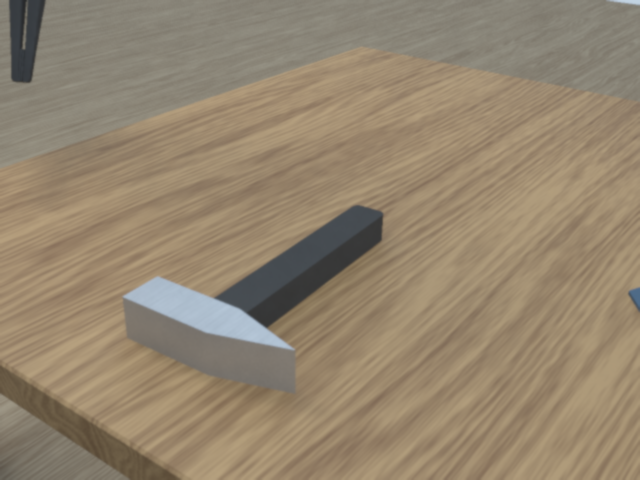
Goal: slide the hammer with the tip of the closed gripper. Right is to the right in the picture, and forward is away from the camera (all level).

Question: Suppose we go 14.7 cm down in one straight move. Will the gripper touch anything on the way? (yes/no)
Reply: yes
